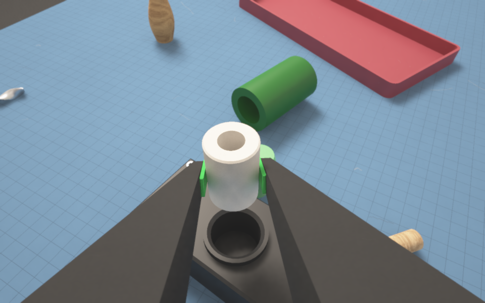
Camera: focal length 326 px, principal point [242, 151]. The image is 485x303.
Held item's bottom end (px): [233, 190]
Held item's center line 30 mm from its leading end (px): [231, 141]
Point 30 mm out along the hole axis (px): [236, 196]
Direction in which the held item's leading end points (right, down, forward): [0.01, 0.68, 0.73]
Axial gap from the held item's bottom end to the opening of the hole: 31.7 mm
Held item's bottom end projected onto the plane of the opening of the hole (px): [233, 227]
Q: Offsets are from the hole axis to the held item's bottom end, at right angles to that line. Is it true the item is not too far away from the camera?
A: No
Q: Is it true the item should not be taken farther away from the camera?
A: Yes
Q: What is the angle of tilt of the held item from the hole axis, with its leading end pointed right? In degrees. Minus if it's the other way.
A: 2
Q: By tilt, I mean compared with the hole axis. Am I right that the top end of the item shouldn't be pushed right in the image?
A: No
